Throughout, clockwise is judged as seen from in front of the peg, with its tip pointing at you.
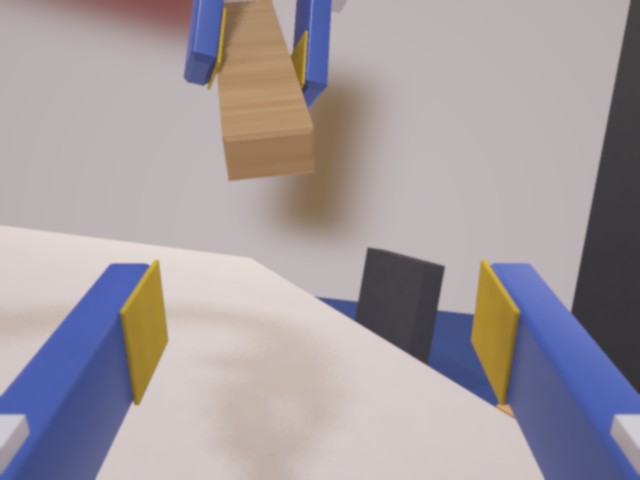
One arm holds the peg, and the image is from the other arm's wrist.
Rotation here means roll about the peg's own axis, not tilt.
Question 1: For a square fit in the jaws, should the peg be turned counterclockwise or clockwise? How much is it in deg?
Clockwise, 19.6°

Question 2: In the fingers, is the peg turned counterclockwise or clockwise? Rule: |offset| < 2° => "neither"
Counterclockwise
